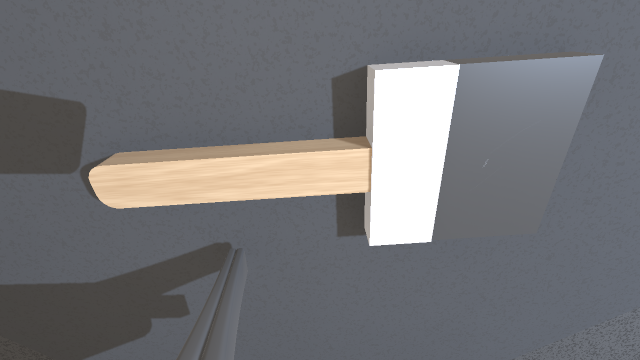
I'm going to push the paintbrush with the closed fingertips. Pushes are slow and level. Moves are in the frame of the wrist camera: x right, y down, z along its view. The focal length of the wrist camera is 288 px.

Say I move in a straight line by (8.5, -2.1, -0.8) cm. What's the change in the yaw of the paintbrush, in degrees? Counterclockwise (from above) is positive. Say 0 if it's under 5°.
17

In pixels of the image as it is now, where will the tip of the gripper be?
(434, 214)

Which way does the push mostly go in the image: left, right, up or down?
right

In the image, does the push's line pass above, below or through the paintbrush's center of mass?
Below it

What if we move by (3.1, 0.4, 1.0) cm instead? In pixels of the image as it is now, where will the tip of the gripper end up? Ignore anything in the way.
(308, 261)
